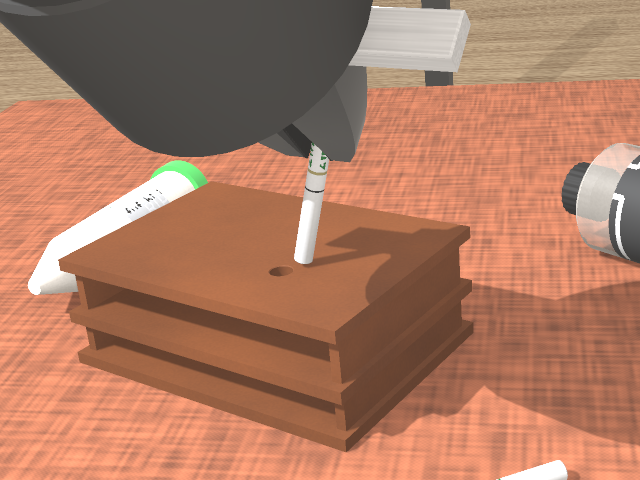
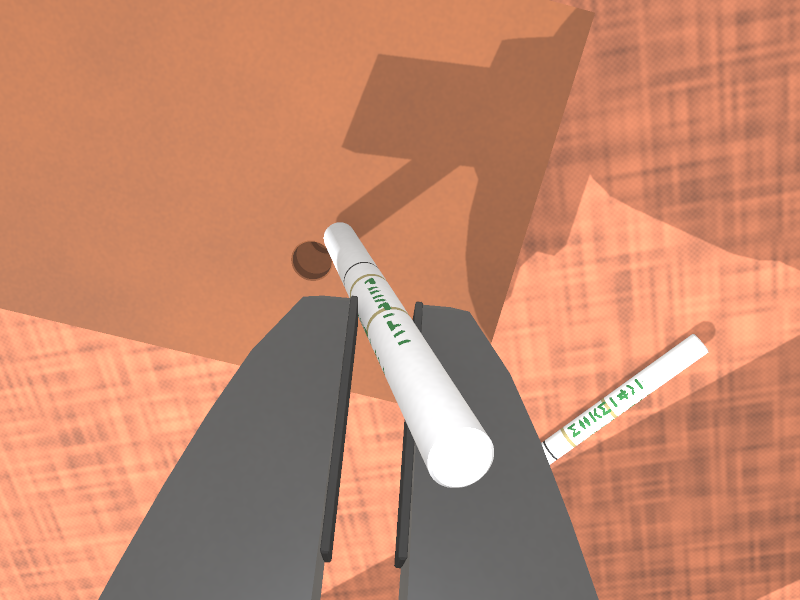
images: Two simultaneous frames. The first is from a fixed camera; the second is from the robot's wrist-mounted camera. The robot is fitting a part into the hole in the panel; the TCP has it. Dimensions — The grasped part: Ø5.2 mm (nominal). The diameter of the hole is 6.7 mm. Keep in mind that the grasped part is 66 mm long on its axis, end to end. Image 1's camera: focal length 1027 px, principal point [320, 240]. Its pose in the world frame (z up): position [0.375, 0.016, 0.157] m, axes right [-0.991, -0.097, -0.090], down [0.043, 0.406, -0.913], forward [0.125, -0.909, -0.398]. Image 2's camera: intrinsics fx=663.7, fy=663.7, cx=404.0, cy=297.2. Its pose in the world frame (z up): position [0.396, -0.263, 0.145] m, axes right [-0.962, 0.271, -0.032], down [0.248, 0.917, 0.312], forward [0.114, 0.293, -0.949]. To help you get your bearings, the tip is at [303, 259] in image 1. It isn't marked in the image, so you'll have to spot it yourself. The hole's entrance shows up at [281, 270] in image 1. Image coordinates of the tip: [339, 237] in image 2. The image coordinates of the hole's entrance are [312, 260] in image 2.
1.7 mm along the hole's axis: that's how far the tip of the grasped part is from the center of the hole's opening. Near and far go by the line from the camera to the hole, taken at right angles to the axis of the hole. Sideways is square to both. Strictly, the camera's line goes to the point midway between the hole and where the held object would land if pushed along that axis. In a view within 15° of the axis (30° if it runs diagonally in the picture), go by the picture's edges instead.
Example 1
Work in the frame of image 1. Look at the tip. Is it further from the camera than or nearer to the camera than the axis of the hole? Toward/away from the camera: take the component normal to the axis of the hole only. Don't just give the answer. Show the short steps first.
Image 1: tip at [303, 259], hole at [281, 270]
Image 2: tip at [339, 237], hole at [312, 260]
Let g be the gap along the axis, d the offset away from image 1's camera, and s the offset to the right in image 1
s ≈ 6.5 mm
In image 1 it looks 2.4 mm out along the axis: 0.91 g + 0.42 d - 0.01 s = 2.4
In image 2 it looks 1.7 mm across the axis (right is positive): -0.85 d + 0.52 s = 1.7
Solving: g = 1.8 mm, d = 2.0 mm
Answer: Further
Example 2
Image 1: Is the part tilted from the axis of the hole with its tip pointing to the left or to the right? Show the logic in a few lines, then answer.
Tip at [303, 259]
30 mm back along its center line: [318, 165]
If it were straight, that would be at [292, 158]
The difference has a component of 24.7 px to the right
At about 3.73 px/mm, that's 24.7 / 3.73 = 6.6 mm
Its tail end leans asin(6.6 / 30) = 13° that way, so its tip points to the left
Answer: Left
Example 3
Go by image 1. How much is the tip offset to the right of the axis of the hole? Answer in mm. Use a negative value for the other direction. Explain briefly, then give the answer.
Tip at [303, 259], hole at [281, 270]
Gap along the axis ≈ 1.7 mm
Pushed straight in, it lands at [303, 265]
Its miss has a component of 23.0 px to the right
Scale that way ≈ 3.56 px/mm
Offset = 23.0 / 3.56 = 6.5 mm
Answer: 6.5
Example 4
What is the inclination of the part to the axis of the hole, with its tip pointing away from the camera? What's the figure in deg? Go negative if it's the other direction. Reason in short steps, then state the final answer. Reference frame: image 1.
If it were straight, the part would be seen about 66° from end-on
It's seen about 58° from end-on
Its tail end leans 66 - 58 = 8° nearer to the camera, so its tip points further from the camera
Answer: 8
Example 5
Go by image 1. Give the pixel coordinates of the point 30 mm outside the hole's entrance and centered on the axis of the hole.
[269, 169]
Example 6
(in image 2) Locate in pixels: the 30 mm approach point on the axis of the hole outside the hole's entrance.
[273, 321]
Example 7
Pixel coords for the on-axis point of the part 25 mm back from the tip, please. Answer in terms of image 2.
[365, 285]
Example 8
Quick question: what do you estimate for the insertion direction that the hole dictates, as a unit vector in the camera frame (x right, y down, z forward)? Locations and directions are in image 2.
[0.03, -0.31, 0.95]
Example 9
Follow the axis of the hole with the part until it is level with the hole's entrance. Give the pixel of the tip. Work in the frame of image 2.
[340, 235]
